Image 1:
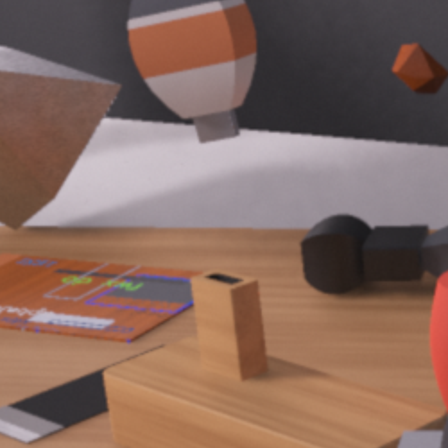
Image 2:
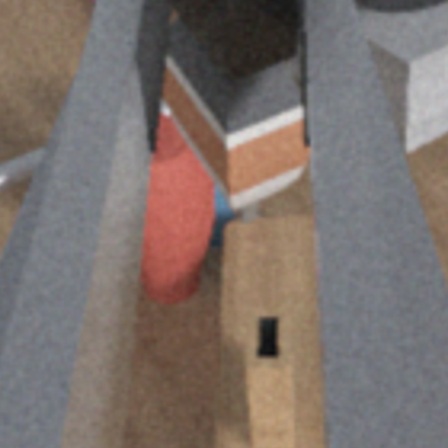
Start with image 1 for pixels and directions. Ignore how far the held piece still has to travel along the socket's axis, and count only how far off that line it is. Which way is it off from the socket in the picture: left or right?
Right
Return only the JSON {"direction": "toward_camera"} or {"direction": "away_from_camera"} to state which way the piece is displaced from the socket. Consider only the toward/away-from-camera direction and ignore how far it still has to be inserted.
{"direction": "away_from_camera"}
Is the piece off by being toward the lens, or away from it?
Away from the lens, 2.1 mm.
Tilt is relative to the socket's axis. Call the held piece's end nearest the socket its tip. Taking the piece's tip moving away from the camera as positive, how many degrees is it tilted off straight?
-7°
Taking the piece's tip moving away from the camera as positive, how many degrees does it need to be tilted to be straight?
7°
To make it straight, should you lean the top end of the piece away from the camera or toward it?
toward
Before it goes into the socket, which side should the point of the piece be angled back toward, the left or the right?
It should be angled back toward the left.
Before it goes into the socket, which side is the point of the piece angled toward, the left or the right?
It's angled toward the right.
